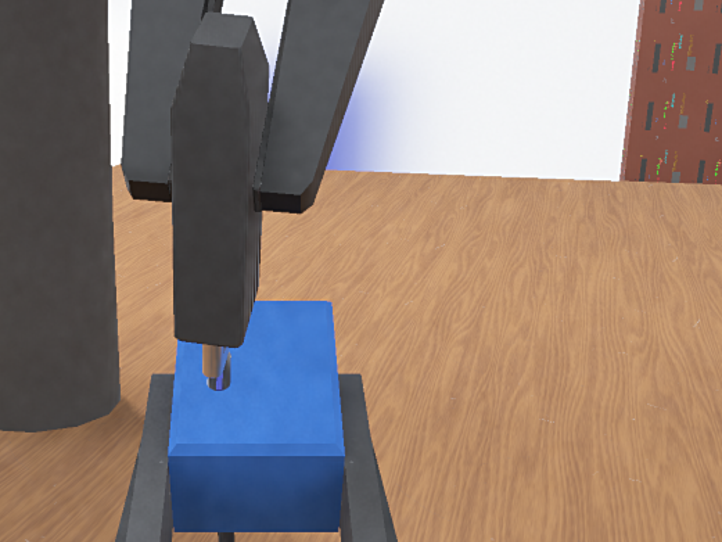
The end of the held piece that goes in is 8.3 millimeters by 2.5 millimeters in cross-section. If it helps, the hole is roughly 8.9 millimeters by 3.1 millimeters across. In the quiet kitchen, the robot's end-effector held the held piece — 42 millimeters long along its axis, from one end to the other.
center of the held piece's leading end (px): (216, 358)
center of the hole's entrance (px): (219, 369)
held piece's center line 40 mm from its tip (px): (222, 48)
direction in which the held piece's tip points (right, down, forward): [-0.04, 0.75, 0.66]
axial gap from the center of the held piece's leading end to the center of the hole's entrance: 10.4 mm
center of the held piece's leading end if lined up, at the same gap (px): (217, 309)
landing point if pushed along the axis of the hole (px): (218, 419)

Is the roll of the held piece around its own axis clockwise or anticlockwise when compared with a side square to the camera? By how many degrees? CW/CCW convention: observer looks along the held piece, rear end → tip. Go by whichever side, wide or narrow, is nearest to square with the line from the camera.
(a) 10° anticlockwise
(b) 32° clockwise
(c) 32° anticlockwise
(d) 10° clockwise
d

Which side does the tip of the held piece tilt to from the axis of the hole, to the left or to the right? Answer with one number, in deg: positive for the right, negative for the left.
-2

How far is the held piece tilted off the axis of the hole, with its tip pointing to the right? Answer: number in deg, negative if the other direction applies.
-2

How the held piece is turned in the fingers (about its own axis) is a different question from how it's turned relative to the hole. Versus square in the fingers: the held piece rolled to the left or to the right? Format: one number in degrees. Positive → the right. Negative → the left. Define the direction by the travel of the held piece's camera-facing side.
0

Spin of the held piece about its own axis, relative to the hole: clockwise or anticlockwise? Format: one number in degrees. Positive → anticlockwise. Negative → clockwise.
-9

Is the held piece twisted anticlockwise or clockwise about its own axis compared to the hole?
clockwise

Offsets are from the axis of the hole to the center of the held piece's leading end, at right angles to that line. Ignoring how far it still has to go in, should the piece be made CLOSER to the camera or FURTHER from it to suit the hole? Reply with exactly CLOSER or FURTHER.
FURTHER

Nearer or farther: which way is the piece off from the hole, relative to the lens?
Nearer

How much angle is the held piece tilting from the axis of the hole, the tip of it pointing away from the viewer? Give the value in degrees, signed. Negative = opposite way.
-1
